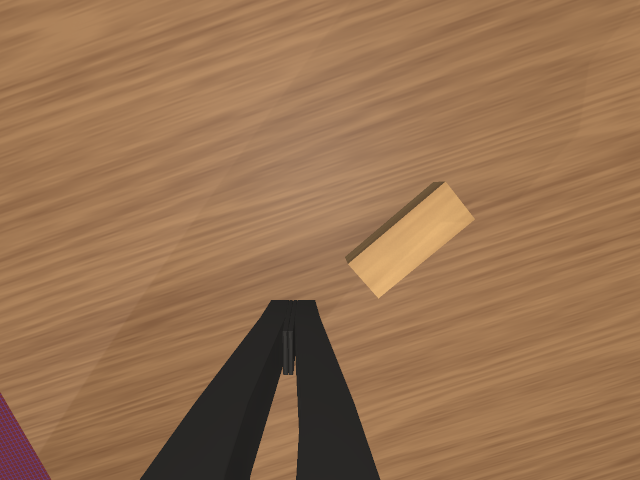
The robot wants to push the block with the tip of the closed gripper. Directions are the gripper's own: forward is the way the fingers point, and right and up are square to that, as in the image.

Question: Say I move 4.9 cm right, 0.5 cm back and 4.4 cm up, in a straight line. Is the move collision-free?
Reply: No.

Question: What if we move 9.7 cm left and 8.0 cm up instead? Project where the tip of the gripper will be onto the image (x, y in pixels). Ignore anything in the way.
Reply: [83, 157]

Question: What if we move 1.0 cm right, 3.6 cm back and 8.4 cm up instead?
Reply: [312, 140]

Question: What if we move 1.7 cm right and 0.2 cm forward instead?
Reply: [326, 316]
